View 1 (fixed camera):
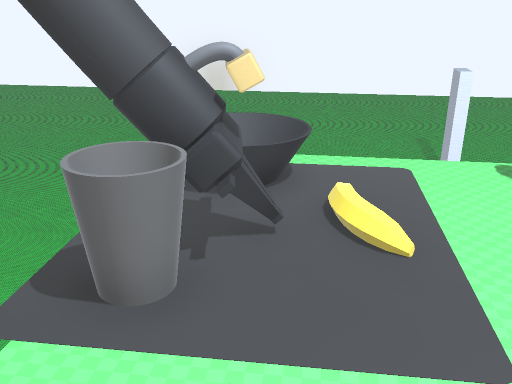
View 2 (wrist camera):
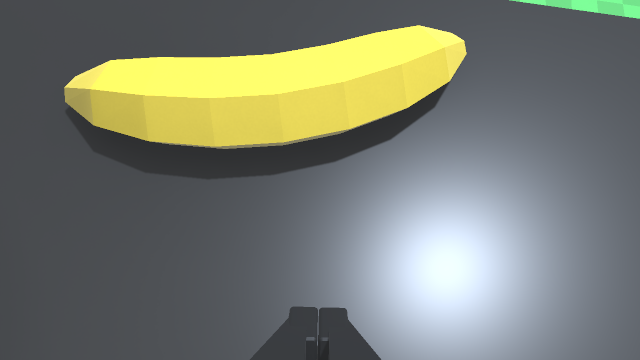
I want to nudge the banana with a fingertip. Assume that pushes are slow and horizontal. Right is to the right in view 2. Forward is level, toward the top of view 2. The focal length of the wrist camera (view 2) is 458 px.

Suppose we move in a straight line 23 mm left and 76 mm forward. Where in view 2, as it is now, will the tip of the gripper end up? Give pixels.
(246, 84)

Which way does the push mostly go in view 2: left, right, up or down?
up

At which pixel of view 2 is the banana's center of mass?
(276, 91)

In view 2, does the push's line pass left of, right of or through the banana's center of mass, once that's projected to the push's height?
Left of it

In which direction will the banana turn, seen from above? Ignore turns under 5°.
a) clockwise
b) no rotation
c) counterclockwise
a

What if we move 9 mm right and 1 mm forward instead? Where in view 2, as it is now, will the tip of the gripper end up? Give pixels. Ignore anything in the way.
(355, 322)

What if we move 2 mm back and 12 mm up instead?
(318, 322)
